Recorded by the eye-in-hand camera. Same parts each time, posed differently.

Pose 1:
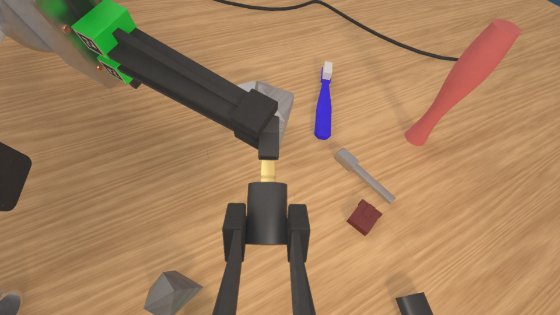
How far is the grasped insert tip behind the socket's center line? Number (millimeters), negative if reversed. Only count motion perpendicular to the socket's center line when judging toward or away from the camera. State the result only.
0.0
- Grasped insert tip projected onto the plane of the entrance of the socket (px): (268, 158)

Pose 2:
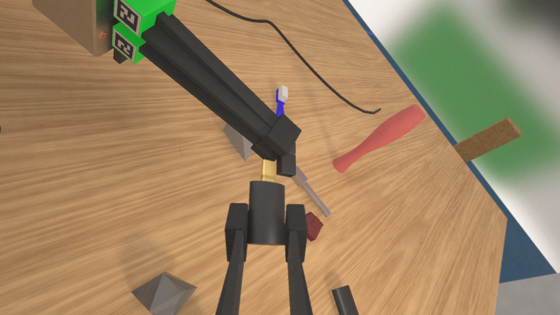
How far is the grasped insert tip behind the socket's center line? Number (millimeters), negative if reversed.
-29.7
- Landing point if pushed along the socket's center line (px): (268, 158)

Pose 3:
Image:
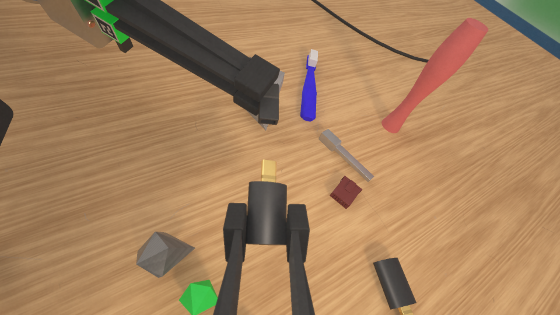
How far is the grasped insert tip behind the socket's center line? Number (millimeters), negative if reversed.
+0.8
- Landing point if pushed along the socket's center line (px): (269, 122)

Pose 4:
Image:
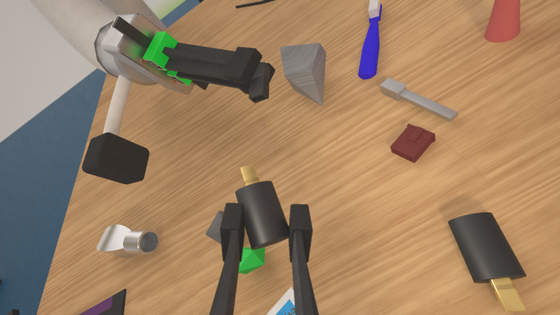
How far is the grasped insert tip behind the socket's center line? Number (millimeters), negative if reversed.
-1.8
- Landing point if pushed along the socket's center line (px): (251, 96)

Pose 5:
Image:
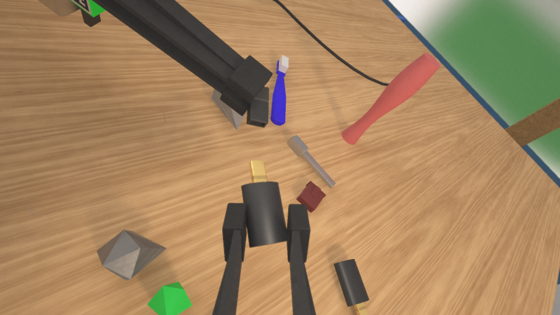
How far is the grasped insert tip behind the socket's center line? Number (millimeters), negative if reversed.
-1.6
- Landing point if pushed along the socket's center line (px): (258, 122)

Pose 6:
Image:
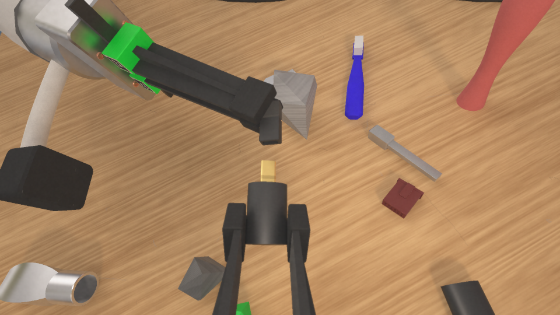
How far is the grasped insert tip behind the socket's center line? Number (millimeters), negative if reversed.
+3.3
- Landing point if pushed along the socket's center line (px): (268, 144)
